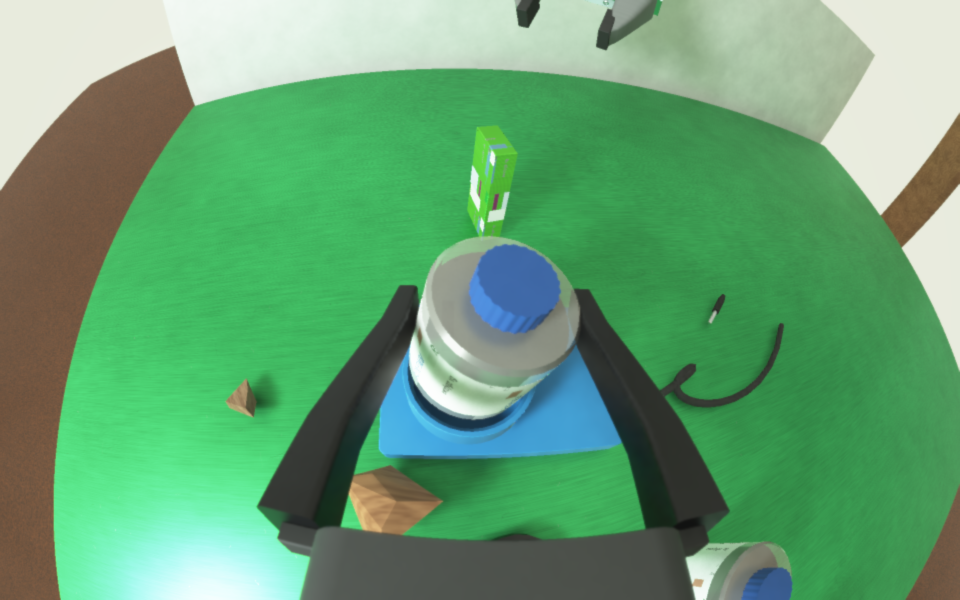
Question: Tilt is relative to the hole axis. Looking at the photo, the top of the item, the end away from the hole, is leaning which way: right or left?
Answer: right

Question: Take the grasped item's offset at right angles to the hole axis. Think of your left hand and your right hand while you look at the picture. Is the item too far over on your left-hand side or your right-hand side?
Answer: It's too far over on the left-hand side.

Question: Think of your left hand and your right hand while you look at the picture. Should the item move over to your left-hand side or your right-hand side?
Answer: It should move over to the right-hand side.

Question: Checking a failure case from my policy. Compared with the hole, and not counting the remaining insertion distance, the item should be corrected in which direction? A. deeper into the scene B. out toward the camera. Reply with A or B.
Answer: B

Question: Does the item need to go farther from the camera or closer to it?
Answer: Closer to the camera, by 1 mm.

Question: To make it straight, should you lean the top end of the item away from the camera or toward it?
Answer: toward

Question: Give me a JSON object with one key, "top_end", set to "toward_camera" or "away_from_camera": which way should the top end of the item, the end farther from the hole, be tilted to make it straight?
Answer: {"top_end": "toward_camera"}

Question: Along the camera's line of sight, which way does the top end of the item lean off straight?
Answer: Away from the camera
